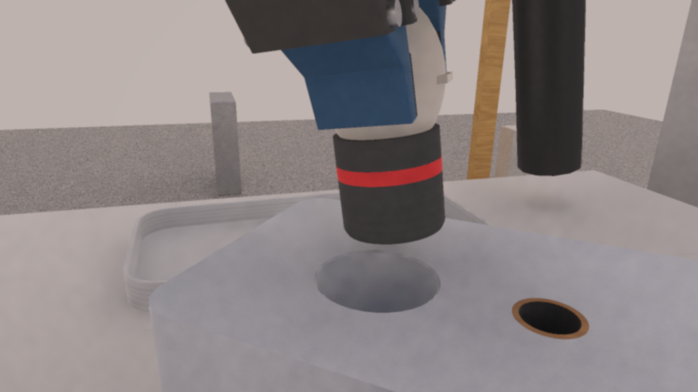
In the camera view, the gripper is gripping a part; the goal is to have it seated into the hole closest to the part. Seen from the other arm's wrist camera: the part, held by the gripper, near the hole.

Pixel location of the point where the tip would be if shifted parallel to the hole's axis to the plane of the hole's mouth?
(392, 259)
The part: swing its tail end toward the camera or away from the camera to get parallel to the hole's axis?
Toward
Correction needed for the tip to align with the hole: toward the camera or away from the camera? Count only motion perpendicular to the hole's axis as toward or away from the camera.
Toward
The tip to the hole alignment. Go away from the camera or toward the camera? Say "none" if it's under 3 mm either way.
Toward
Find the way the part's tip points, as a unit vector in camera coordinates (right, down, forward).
[0.11, 0.95, 0.28]
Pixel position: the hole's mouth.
(377, 277)
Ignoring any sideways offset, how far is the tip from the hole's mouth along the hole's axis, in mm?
11 mm
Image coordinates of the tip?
(394, 225)
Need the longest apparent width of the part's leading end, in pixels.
96 px
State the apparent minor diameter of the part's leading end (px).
34 px
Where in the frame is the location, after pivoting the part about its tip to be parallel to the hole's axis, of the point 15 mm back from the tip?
(396, 176)
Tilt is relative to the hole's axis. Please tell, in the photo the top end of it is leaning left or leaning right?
left
